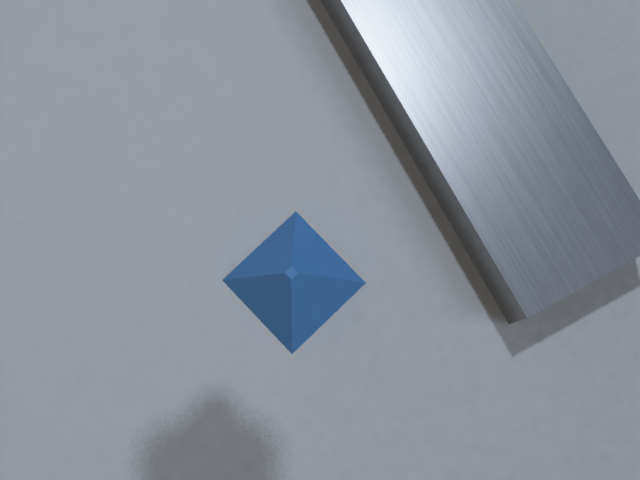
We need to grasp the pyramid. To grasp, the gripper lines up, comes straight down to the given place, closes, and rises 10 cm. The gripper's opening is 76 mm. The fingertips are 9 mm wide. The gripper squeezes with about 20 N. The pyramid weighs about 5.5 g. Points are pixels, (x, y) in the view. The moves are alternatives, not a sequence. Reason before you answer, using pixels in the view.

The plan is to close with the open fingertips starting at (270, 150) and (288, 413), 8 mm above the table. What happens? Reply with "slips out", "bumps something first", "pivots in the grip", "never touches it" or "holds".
Way in: clear.
The fingers overlap it by 11 mm from their tips.
They meet a corner or a slope.
That's too steep for friction to hold.
Answer: slips out

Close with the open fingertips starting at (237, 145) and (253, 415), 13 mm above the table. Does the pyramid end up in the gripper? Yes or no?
Way in: clear.
Between the pads: nothing. They close 1 mm to the side of it.
Answer: No
